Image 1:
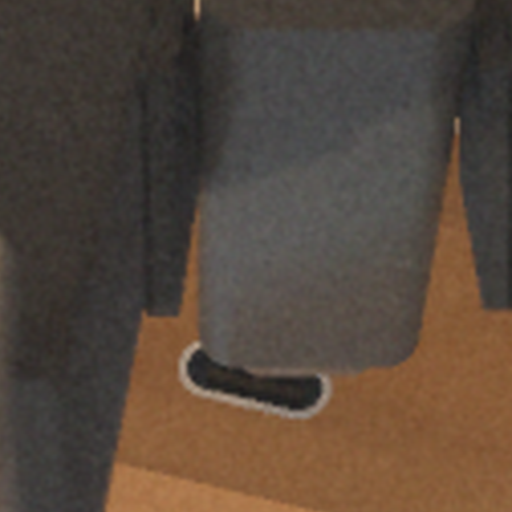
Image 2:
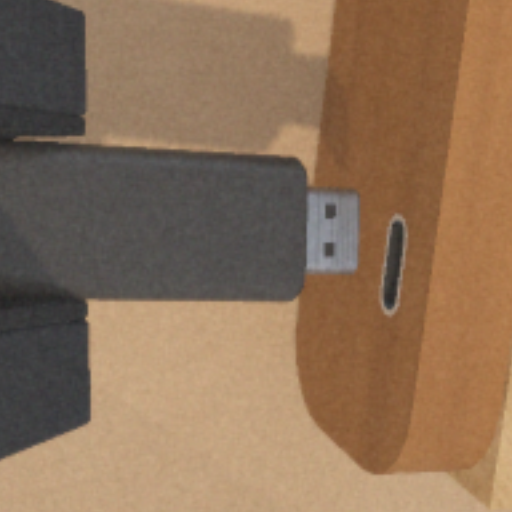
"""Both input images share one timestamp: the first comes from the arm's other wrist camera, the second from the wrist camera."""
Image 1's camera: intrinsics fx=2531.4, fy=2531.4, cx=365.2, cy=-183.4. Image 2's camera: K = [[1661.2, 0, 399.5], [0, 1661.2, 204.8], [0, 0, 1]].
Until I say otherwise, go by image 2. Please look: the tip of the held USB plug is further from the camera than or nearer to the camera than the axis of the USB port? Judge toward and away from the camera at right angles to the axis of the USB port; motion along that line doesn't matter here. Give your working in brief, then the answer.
Image 2: tip at (354, 231), USB port at (393, 265)
Image 1: tip at (305, 358), USB port at (254, 377)
Let g be the gap along the axis, d the offset away from image 2's camera, and s the offset downward in image 2
s ≈ -3.2 mm
In image 2 it looks 3.8 mm out along the axis: 0.9 g + 0.43 d = 3.8
In image 1 it looks 1.2 mm out along the axis: 0.47 g + 0.88 d - 0.01 s = 1.2
Solving: g = 4.8 mm, d = -1.2 mm
Final answer: Nearer
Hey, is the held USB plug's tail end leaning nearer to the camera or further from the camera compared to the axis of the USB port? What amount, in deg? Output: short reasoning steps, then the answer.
If it were straight, the held USB plug would be seen about 66° from end-on
It's seen about 60° from end-on
Its tail end leans 66 - 60 = 6° nearer to the camera, so its tip points further from the camera
Final answer: 6 deg nearer
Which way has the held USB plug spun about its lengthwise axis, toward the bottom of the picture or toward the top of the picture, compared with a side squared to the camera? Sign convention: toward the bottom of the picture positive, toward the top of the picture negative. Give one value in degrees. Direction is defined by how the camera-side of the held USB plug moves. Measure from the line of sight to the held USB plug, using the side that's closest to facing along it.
-1
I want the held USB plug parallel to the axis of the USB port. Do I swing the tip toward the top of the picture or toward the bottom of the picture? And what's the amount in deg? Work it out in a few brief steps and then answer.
Tip at (354, 231)
30 mm back along its center line: (51, 221)
If it were straight, that would be at (42, 224)
The difference has a component of 3.6 px toward the top of the picture
At about 11.5 px/mm, that's 3.6 / 11.5 = 0.3 mm
Its tail end leans asin(0.3 / 30) = 1° that way, so its tip points toward the bottom of the picture
Final answer: 1 deg up
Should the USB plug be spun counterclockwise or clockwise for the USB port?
Clockwise
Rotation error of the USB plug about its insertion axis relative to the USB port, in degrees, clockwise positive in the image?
-15
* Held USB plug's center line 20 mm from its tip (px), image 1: (317, 217)
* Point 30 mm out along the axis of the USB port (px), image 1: (258, 120)
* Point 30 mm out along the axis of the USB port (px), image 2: (92, 261)
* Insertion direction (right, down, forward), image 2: [0.90, 0.03, 0.44]
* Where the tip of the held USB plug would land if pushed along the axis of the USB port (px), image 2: (400, 232)
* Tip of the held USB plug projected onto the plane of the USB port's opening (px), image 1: (303, 395)
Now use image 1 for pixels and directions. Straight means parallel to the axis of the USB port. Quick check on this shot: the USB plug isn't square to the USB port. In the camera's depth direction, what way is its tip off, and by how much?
Away from the camera, 5°
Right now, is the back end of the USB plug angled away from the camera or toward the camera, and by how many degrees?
Toward the camera, 5 degrees
